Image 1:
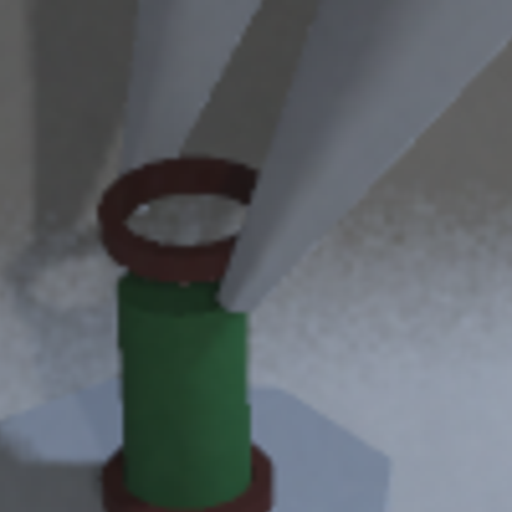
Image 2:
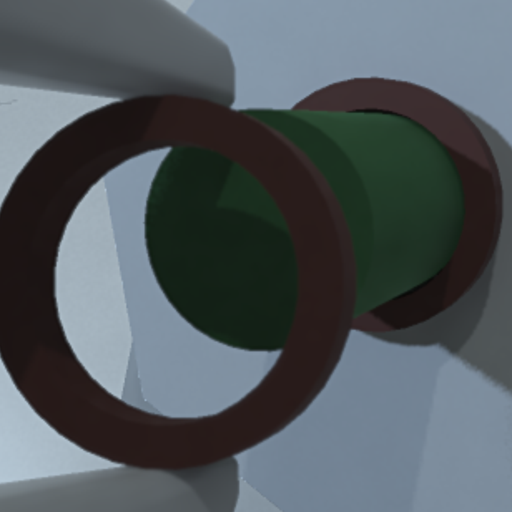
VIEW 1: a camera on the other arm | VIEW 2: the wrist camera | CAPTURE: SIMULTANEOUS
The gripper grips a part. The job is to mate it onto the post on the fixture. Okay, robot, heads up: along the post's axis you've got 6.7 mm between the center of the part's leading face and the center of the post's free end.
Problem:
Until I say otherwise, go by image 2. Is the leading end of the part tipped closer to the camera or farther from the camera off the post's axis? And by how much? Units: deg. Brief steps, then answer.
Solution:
Leading end at x=182, y=282
10 mm back along its center line: x=130, y=282
If it were straight, that would be at x=119, y=300
The difference has a component of 14.2 px closer to the camera
At about 13.27 px/mm, that's 14.2 / 13.27 = 1.1 mm
Its tail end leans asin(1.1 / 10) = 6° that way, so its leading end points farther from the camera
Answer: 6° farther
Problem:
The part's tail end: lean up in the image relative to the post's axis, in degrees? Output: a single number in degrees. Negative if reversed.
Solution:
6
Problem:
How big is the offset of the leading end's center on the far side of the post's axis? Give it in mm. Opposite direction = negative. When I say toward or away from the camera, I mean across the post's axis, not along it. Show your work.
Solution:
Image 2: leading end at x=182, y=282, post at x=256, y=231
Image 1: leading end at x=190, y=231, post at x=181, y=285
Let g be the gap along the axis, d the offset away from image 2's camera, and s the offset downward in image 2
s ≈ 2.4 mm
In image 2 it looks 6.3 mm out along the axis: 0.37 g + 0.93 d - 0.03 s = 6.3
In image 1 it looks 8.0 mm out along the axis: 0.89 g + 0.29 d + 0.35 s = 8.0
Solving: g = 6.7 mm, d = 4.2 mm
Answer: 4.2
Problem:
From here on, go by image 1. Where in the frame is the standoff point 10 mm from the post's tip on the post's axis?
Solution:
x=179, y=224
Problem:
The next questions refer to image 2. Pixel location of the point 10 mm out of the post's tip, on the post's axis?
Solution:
x=205, y=242
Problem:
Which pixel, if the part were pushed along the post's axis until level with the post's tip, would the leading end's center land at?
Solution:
x=217, y=272
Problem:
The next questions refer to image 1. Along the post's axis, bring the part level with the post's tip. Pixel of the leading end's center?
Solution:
x=192, y=271
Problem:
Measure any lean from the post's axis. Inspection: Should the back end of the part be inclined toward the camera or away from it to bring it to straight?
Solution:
The back end should be inclined 8° away from the camera.
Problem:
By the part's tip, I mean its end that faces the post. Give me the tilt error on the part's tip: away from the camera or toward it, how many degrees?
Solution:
Away from the camera, 8°
